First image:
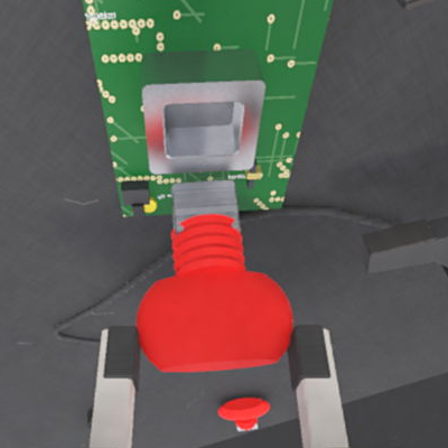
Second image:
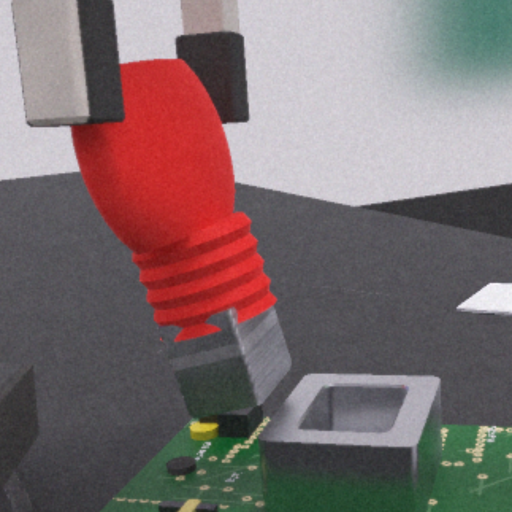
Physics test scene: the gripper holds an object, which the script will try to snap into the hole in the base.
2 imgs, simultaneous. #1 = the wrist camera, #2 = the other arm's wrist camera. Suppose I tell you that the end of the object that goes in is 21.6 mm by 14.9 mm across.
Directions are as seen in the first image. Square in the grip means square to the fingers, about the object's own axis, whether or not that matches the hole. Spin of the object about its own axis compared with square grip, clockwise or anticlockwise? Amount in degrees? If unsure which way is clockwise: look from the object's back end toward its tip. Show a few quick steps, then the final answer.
Across its tip, its midline runs from (173, 196) to (231, 193)
Square in the fingers, that would run from (173, 197) to (231, 193)
So it's rolled about 1° clockwise
So: 1° clockwise
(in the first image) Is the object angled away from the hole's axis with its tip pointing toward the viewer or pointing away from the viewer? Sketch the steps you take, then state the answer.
If it were straight, the object would be seen about 41° from end-on
It's seen about 54° from end-on
Its back end leans 54 - 41 = 13° away from the viewer, so its tip points toward the viewer
So: toward
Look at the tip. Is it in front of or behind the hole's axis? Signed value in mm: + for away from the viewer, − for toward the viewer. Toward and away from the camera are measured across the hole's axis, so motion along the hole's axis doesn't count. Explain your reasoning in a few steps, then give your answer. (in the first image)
The first image: tip at (202, 195), hole at (202, 131)
The second image: tip at (244, 391), hole at (354, 406)
Let g be the gap along the axis, d the offset away from the first image's camera, and s the offset to the right in the first image
s ≈ -2.8 mm
In the first image it looks 19.1 mm out along the axis: 0.56 g + 0.83 d + 0.01 s = 19.1
In the second image it looks 3.8 mm out along the axis: 0.93 g + 0.03 d - 0.36 s = 3.8
Solving: g = 2.3 mm, d = 21.5 mm
So: +21.5
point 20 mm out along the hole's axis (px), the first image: (208, 176)
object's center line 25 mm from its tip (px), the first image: (208, 259)
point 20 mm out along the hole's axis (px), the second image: (349, 302)
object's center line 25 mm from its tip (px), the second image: (201, 269)
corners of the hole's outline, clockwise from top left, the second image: (326, 383), (408, 385), (387, 432), (295, 428)
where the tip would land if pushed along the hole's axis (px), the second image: (245, 402)
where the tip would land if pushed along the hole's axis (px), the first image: (201, 190)
